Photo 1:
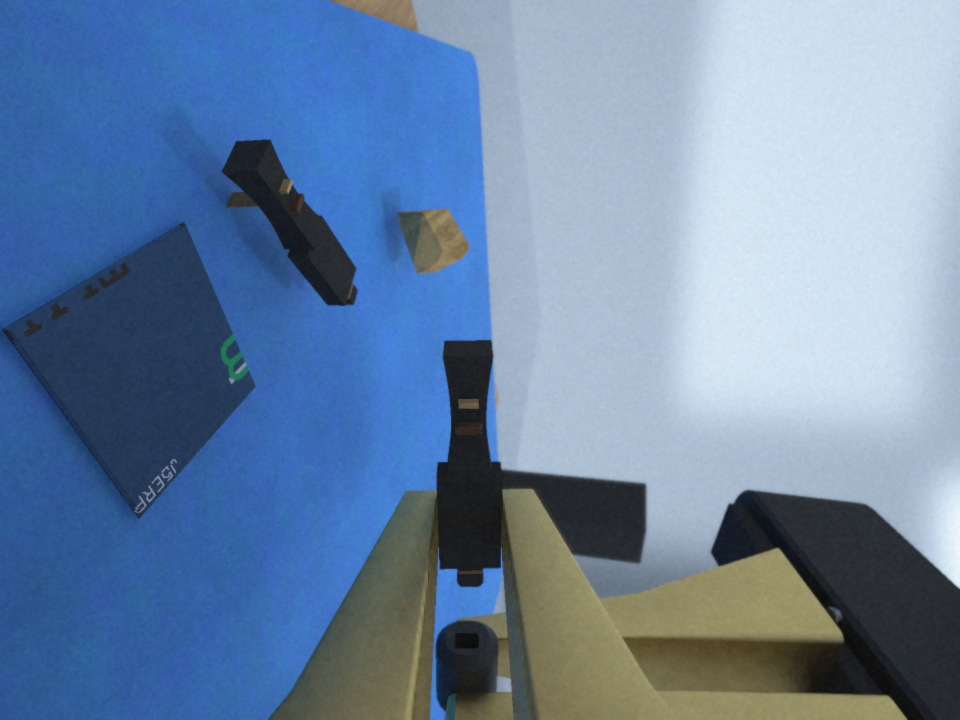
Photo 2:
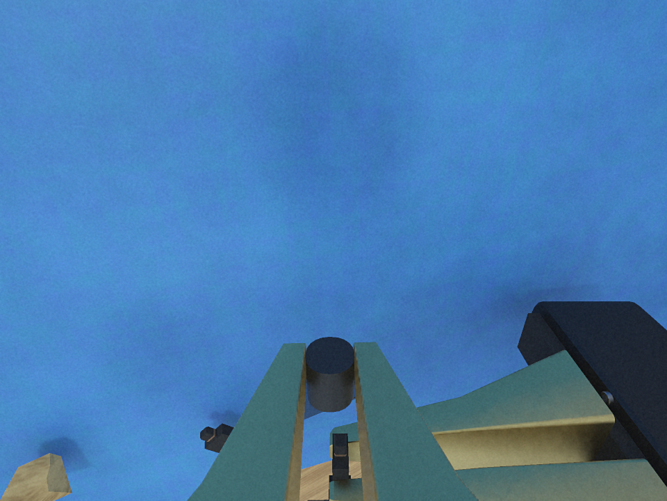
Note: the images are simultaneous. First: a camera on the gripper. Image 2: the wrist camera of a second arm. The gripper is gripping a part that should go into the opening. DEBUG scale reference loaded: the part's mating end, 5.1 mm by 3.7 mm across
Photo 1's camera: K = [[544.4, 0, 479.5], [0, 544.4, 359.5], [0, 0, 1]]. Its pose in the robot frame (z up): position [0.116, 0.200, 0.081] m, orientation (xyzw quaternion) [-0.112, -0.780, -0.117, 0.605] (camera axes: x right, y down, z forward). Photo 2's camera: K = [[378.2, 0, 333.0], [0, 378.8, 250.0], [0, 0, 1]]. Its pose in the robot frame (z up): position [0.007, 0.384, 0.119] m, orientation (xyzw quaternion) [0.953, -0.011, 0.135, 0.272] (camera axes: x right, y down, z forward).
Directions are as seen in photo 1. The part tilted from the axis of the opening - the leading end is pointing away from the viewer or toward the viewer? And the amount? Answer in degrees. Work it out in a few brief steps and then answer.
Leading end at (470, 580)
30 mm back along its center line: (469, 448)
If it were straight, that would be at (472, 448)
The difference has a component of 0.2 px toward the viewer
At about 2.96 px/mm, that's 0.2 / 2.96 = 0.1 mm
Its tail end leans asin(0.1 / 30) = 0° that way
So: 0°
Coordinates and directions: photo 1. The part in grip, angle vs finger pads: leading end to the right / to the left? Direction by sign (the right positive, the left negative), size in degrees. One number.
0
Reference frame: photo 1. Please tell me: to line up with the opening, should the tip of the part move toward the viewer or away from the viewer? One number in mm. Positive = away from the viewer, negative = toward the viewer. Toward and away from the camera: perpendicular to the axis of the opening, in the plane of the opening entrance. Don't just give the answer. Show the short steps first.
Photo 1: leading end at (470, 580), opening at (466, 640)
Photo 2: leading end at (340, 439), opening at (333, 396)
Let g be the gap along the axis, d the offset away from photo 1's camera, and s the offset to the right in photo 1
s ≈ 0.6 mm
In photo 1 it looks 10.4 mm out along the axis: 0.66 g + 0.76 d = 10.4
In photo 2 it looks 2.1 mm across the axis (right is positive): -1.0 d + 0.01 s = 2.1
Solving: g = 18.2 mm, d = -2.1 mm
So: 2.1
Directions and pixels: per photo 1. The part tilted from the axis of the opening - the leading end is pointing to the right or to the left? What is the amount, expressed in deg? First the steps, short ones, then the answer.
Leading end at (470, 580)
30 mm back along its center line: (469, 448)
If it were straight, that would be at (472, 448)
The difference has a component of 3.7 px to the left
At about 5.68 px/mm, that's 3.7 / 5.68 = 0.7 mm
Its tail end leans asin(0.7 / 30) = 1° that way, so its leading end points to the right
So: Right, 1°
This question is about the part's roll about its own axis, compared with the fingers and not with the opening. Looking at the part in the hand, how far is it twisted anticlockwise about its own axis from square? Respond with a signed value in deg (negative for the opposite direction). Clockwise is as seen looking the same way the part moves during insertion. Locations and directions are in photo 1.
0
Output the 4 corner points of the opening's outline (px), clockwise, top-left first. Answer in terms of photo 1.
(454, 632), (478, 632), (479, 648), (453, 648)
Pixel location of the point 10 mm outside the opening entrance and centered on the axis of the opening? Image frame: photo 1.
(467, 604)
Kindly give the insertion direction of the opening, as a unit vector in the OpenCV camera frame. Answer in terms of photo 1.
[-0.02, 0.93, 0.37]
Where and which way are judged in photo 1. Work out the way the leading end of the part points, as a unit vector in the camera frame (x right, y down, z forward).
[0.00, 0.93, 0.37]
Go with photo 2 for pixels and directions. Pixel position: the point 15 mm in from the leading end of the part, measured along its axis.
(340, 468)
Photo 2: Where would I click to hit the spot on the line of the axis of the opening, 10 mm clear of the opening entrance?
(333, 420)
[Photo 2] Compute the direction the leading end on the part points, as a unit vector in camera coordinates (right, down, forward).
[0.00, -0.87, -0.50]
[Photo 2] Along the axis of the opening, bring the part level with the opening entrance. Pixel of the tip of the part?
(340, 398)
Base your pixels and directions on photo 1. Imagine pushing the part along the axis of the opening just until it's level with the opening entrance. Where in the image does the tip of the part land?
(469, 649)
